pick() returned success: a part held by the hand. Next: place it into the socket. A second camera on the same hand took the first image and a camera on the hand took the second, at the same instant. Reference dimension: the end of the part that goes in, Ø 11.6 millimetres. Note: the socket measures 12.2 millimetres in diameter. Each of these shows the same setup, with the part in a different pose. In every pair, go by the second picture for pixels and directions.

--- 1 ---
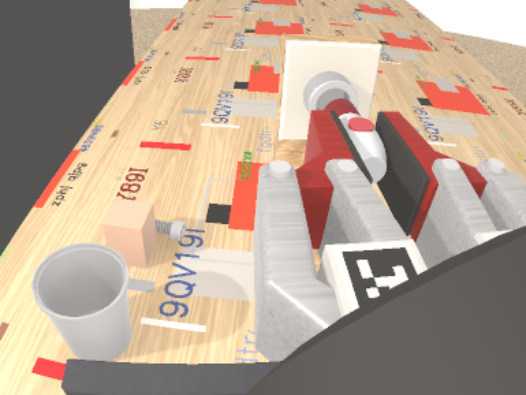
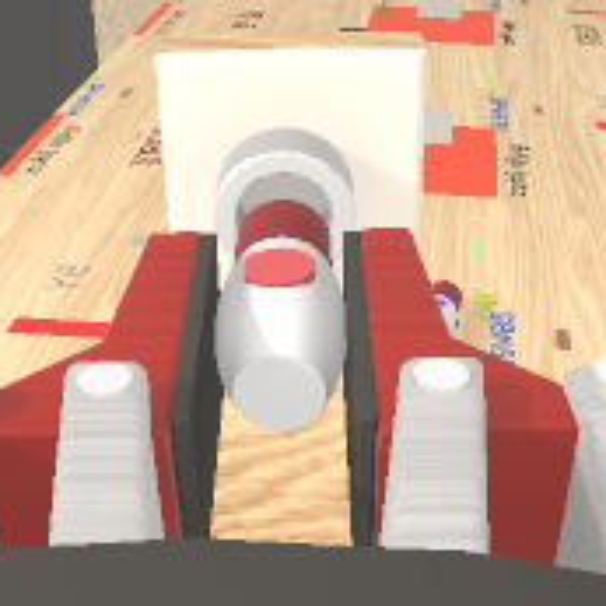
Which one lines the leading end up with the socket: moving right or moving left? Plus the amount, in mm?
0.0 mm
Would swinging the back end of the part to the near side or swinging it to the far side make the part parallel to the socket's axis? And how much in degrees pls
0 degrees
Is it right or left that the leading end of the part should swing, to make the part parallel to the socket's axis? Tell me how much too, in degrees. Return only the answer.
0 degrees
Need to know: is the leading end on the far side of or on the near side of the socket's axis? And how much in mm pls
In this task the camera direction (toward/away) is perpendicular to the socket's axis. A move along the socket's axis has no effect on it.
0.0 mm
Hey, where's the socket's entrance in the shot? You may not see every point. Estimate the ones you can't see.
(284, 218)
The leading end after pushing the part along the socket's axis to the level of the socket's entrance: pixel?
(284, 218)
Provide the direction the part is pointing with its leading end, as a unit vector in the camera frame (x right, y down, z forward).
[0.02, -0.57, 0.82]

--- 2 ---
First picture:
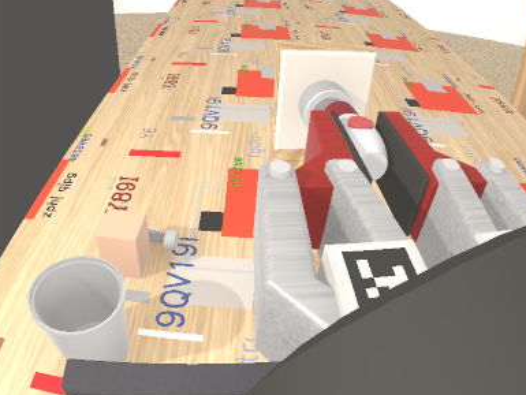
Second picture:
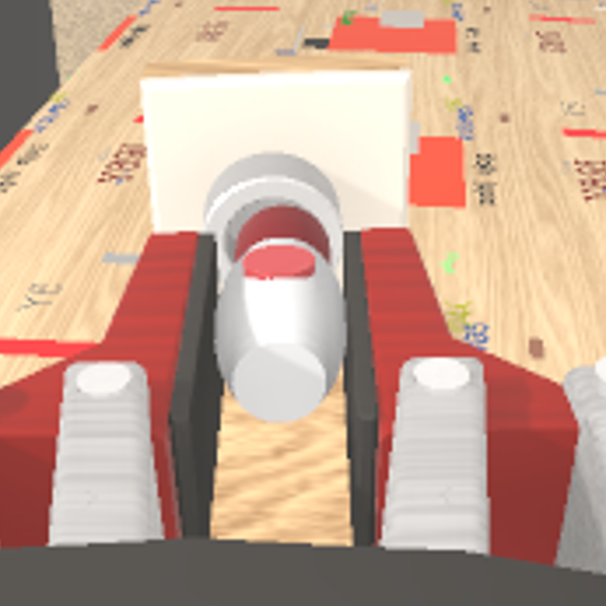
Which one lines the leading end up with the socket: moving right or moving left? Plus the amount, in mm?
Left, 1.2 mm
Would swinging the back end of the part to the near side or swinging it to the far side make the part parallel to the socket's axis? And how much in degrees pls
Far side, 4 degrees
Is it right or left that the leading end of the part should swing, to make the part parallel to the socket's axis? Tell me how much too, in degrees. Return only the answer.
Left, 2 degrees
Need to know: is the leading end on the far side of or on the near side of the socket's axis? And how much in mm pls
Near side, 1.7 mm
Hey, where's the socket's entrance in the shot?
(273, 243)
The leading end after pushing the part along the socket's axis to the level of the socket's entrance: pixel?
(282, 230)
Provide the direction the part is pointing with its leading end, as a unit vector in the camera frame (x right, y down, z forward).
[0.01, -0.52, 0.86]

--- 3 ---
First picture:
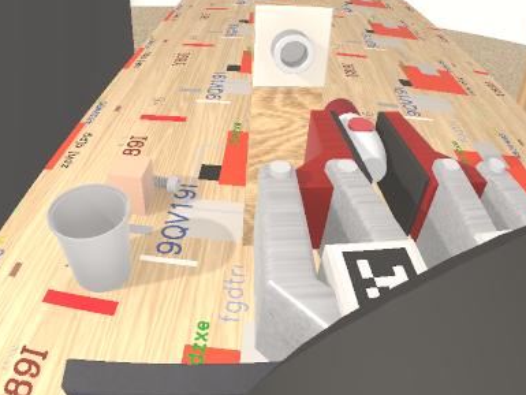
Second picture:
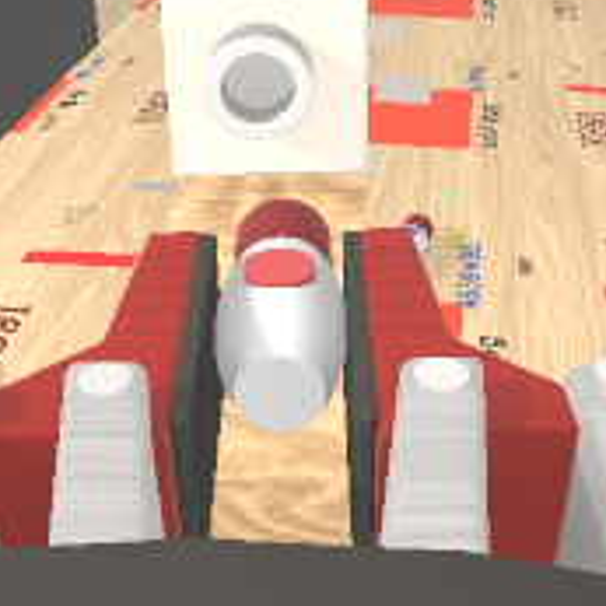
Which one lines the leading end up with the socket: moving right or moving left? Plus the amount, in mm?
Left, 4.9 mm
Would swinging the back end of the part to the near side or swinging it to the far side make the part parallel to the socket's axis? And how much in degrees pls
0 degrees
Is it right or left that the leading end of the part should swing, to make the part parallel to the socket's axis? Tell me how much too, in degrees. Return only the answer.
0 degrees
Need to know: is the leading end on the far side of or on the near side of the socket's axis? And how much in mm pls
Far side, 0.8 mm
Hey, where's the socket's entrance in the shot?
(257, 89)
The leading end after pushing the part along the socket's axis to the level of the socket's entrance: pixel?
(287, 96)
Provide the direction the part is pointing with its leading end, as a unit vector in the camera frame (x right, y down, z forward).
[0.01, -0.58, 0.81]

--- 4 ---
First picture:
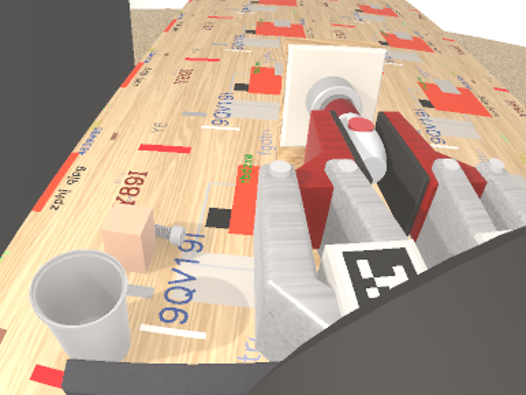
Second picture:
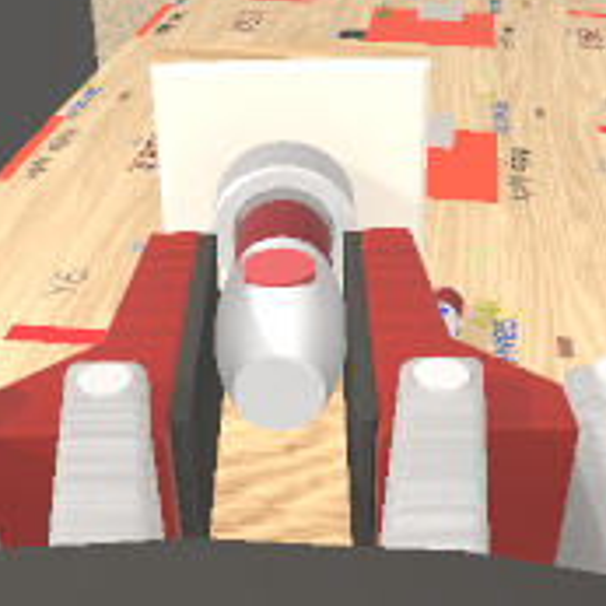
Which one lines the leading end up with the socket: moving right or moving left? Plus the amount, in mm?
0.0 mm
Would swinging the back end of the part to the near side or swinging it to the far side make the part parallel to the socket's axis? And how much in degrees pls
0 degrees
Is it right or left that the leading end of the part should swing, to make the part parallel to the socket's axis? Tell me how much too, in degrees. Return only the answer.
0 degrees
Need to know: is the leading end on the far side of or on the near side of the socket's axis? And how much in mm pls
Near side, 0.1 mm
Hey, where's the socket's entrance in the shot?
(283, 234)
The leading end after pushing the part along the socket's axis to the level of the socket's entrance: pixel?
(283, 233)
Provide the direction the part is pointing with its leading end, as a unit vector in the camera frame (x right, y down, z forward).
[0.02, -0.57, 0.82]

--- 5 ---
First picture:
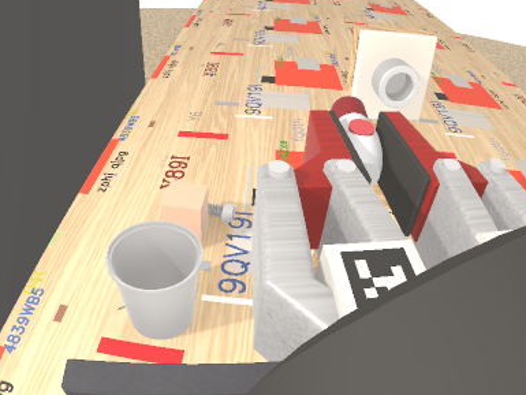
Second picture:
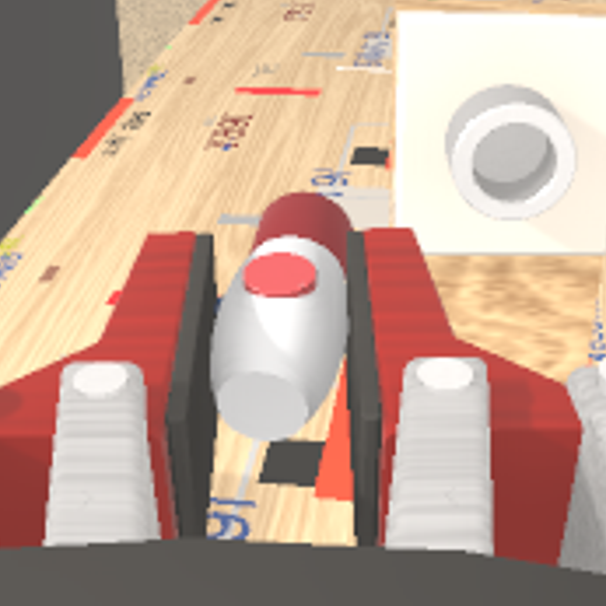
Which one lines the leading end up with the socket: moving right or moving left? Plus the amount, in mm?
Right, 28.6 mm
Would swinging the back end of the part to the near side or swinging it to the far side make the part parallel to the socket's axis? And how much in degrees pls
Near side, 4 degrees
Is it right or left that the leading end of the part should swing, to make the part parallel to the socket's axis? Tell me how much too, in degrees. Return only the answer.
Left, 9 degrees
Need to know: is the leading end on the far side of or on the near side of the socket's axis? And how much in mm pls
Near side, 7.7 mm
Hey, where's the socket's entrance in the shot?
(515, 164)
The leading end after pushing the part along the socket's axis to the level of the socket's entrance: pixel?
(306, 159)
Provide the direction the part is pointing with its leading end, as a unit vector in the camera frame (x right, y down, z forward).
[0.15, -0.65, 0.75]
